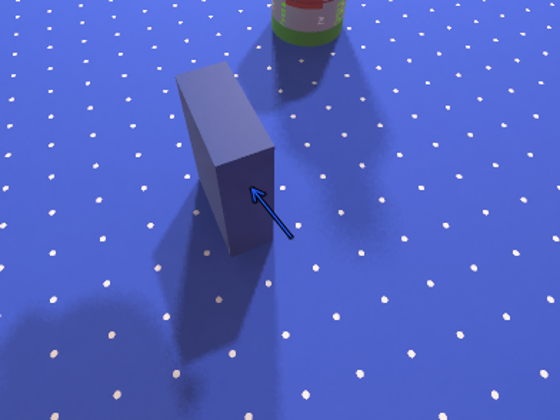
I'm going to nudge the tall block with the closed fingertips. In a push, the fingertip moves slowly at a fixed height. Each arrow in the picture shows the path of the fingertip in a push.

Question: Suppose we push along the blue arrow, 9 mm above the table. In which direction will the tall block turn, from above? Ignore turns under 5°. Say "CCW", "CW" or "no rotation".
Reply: no rotation
